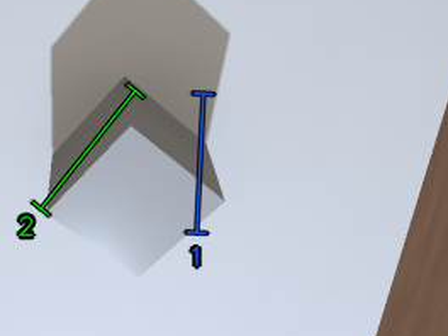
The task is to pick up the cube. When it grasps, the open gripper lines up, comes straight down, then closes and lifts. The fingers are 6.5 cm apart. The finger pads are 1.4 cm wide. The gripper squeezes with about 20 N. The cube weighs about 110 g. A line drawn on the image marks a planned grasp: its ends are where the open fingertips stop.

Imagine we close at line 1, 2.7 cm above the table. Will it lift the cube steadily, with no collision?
No
